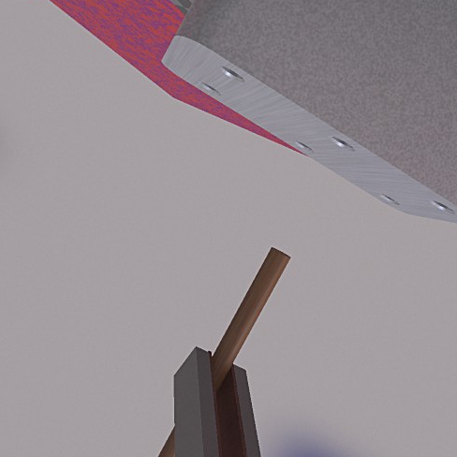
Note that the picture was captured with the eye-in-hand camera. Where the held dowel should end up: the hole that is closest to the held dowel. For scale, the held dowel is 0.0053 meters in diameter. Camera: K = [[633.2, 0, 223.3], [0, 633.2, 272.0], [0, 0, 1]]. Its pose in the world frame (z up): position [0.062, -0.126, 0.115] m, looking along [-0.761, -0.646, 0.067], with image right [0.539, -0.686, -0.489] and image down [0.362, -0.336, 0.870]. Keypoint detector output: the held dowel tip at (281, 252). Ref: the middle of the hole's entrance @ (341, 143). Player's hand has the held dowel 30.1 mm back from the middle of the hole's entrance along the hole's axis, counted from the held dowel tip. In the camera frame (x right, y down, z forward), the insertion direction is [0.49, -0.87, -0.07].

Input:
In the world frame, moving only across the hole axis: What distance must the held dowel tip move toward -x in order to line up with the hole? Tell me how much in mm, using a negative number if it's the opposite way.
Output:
2

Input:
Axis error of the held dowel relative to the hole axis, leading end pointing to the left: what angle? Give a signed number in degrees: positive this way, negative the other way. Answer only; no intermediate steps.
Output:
1

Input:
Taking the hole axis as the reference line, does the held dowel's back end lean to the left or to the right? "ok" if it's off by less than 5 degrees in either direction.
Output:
ok

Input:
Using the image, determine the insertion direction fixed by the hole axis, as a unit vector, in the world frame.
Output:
[0.00, 0.00, -1.00]

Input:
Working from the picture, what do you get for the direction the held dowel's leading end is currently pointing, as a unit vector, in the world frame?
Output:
[0.06, 0.08, -1.00]

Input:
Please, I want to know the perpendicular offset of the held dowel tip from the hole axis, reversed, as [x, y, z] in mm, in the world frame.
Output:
[-2.2, -1.8, 0.0]

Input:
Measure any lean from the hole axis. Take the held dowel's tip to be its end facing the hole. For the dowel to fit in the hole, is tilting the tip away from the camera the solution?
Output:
Yes
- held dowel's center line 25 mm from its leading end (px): (232, 341)
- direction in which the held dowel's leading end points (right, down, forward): [0.46, -0.87, -0.16]
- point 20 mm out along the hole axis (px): (300, 216)
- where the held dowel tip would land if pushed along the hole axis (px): (343, 142)
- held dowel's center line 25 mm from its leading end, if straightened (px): (230, 341)
